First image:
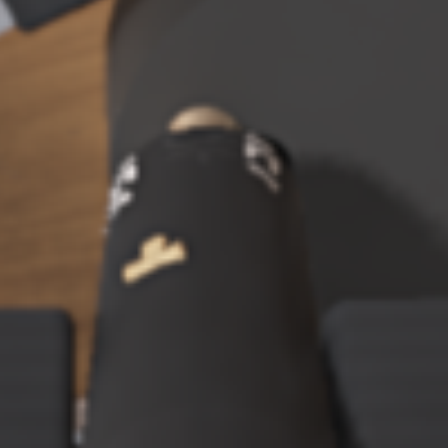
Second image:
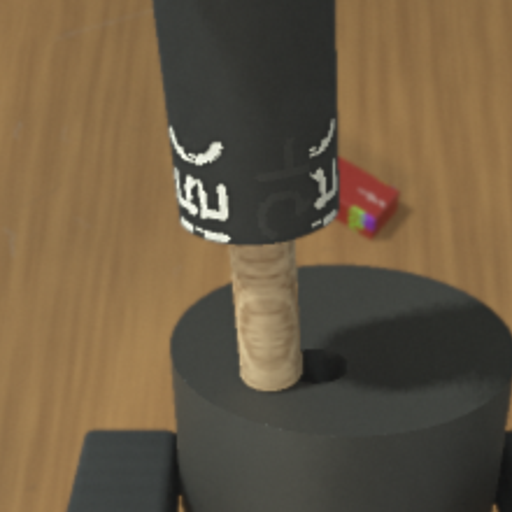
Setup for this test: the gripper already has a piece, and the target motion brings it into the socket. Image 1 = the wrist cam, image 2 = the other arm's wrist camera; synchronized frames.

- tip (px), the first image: x=204, y=142
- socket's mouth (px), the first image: x=253, y=173
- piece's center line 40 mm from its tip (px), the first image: x=205, y=366
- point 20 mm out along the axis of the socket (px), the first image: x=277, y=282
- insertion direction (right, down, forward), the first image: [0.01, -0.46, 0.89]
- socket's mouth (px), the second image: x=315, y=365
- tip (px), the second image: x=271, y=374
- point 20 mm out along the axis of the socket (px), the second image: x=319, y=153
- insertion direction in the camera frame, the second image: [0.00, 0.80, 0.61]
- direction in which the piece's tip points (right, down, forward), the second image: [0.05, 0.77, 0.63]
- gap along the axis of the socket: 0.3 mm
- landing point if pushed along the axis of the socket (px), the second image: x=271, y=377
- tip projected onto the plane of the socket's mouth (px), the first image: x=204, y=141
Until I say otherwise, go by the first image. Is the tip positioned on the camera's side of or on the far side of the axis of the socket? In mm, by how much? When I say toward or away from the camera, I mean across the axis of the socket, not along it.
camera's side, 3.4 mm
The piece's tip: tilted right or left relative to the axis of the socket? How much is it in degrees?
right, 2.8°
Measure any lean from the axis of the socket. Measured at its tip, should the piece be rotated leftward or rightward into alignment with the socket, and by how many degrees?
Leftward, 2.8°
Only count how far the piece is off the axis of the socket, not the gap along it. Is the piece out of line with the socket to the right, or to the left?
left
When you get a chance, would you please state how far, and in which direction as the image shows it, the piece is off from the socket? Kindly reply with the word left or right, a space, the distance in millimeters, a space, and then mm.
left 3.1 mm
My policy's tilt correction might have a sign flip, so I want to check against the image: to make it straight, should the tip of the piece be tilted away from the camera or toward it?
The tip should be tilted toward the camera.
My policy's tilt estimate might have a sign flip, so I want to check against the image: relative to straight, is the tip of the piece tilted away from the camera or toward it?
The tip is tilted away from the camera.
